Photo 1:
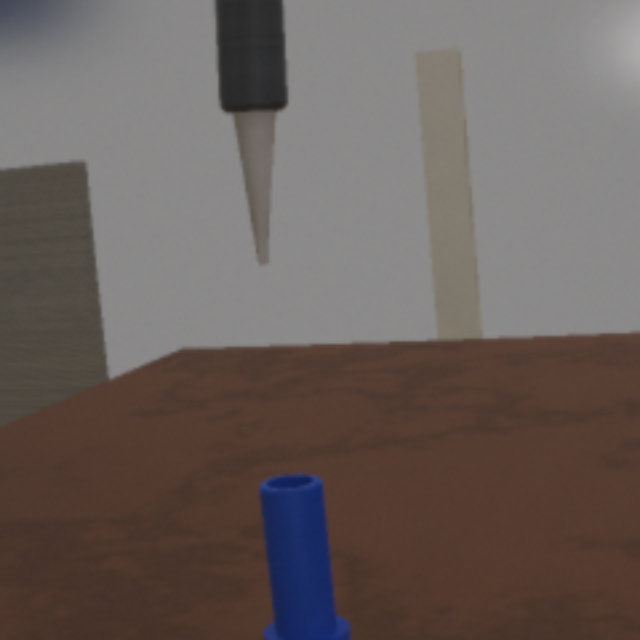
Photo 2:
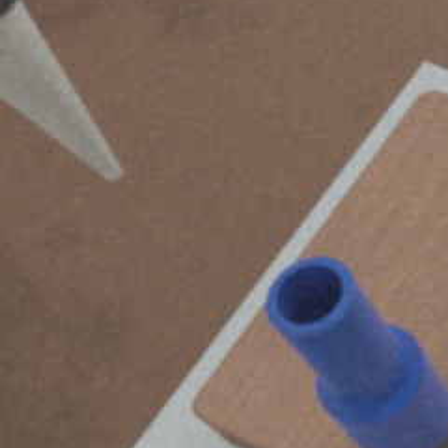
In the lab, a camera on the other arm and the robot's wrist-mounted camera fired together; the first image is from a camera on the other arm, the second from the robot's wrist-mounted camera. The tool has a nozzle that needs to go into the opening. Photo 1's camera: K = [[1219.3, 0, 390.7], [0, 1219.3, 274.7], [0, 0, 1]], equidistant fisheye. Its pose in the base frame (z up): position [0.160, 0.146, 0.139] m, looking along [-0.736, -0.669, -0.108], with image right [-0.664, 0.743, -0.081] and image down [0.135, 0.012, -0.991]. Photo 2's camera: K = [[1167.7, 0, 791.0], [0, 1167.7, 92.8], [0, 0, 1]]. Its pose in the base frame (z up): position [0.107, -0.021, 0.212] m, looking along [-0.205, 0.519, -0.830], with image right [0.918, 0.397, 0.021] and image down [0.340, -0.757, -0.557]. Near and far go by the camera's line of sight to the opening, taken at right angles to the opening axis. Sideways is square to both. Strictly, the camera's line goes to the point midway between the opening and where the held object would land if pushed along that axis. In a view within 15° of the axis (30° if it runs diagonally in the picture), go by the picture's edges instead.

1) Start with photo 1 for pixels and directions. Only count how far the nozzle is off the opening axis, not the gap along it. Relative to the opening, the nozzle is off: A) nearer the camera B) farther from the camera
B

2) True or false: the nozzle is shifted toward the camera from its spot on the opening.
False

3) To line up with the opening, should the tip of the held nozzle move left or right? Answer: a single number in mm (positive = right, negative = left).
0.9

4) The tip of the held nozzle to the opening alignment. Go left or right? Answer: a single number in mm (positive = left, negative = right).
-0.9
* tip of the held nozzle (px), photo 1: [263, 265]
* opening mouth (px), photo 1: [290, 482]
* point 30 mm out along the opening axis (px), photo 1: [271, 291]
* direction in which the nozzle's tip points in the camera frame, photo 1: [0.05, 0.99, 0.10]
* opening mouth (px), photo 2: [309, 294]
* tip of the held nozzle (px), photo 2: [114, 173]
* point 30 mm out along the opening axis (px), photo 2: [205, 159]
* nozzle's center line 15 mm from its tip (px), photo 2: [24, 72]
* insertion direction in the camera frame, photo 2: [-0.02, 0.56, 0.83]
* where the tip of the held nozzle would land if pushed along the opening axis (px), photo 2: [252, 323]
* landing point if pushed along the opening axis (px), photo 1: [283, 471]
